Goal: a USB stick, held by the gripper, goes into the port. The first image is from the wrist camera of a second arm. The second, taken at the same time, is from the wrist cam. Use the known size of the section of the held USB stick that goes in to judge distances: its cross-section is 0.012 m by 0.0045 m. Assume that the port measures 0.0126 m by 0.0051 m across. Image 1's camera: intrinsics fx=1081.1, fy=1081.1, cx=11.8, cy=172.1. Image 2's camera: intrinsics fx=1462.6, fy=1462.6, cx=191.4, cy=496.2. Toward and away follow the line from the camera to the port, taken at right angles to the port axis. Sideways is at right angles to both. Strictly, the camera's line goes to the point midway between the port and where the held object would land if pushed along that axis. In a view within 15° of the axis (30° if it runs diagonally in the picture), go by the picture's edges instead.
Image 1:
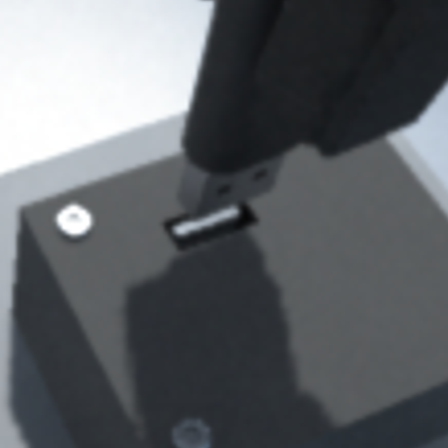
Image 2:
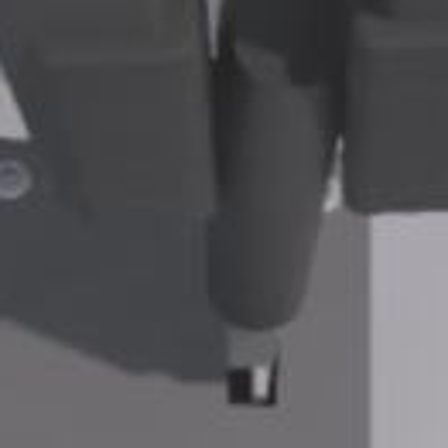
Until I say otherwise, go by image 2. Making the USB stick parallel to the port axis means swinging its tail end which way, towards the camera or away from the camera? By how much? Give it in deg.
Towards, 1.1°

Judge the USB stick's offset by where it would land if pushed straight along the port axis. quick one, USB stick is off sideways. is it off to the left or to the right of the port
to the left

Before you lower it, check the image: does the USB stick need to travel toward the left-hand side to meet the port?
No

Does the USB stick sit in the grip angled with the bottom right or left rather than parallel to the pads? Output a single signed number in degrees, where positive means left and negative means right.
5.2

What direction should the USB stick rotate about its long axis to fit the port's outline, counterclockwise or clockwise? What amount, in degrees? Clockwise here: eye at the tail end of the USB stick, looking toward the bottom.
Clockwise, 2.6°

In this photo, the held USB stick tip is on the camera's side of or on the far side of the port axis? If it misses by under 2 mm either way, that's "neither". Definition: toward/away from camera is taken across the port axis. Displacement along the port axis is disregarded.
neither

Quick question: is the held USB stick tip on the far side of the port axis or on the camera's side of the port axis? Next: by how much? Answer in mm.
Far side, 0.2 mm
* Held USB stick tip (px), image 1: [224, 194]
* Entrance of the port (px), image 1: [210, 222]
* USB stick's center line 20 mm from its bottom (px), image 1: [255, 95]
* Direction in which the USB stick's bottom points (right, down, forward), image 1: [-0.02, 0.58, 0.81]
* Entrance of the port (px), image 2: [253, 348]
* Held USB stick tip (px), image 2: [248, 311]
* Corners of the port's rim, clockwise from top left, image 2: [230, 290], [279, 292], [277, 407], [226, 405]
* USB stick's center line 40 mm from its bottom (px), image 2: [279, 66]
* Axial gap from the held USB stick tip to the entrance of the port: 8.1 mm
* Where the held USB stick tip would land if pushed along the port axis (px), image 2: [244, 344]
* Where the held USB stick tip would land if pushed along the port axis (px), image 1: [212, 228]
